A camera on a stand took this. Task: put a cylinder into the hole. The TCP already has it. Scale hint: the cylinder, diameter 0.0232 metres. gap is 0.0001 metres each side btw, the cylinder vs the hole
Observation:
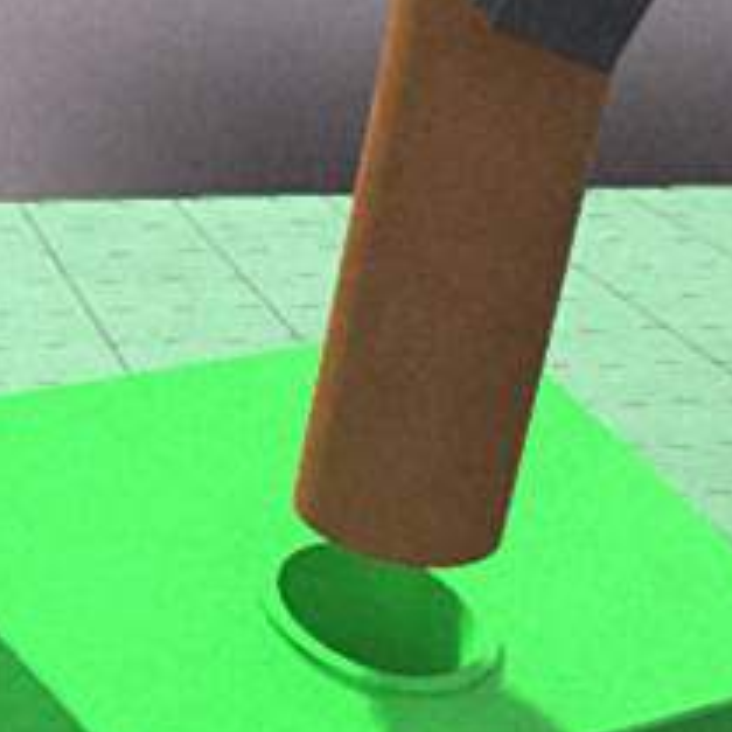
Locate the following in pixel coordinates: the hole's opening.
(378, 608)
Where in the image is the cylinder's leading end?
(397, 516)
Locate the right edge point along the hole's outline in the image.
(477, 649)
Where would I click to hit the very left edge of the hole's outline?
(279, 567)
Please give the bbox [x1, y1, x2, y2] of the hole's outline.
[277, 542, 479, 677]
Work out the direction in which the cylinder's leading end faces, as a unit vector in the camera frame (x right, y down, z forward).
[-0.20, 0.86, 0.47]
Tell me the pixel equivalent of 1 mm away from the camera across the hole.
5.0
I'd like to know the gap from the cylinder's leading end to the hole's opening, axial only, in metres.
0.0121 m
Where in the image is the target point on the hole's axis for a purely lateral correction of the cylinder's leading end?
(415, 521)
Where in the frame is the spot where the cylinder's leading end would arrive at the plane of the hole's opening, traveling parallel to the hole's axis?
(361, 604)
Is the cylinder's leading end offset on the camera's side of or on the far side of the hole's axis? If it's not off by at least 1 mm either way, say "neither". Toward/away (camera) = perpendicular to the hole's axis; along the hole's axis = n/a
neither
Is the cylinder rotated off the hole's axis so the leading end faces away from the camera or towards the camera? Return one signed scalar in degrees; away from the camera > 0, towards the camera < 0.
-5.6
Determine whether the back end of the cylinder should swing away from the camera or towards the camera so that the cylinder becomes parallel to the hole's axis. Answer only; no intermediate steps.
towards
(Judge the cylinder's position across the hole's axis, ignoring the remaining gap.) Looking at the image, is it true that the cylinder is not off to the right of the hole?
Yes
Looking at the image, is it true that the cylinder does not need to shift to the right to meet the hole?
No
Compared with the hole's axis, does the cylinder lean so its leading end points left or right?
right
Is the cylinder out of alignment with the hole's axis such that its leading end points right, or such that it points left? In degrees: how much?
right, 9.0°
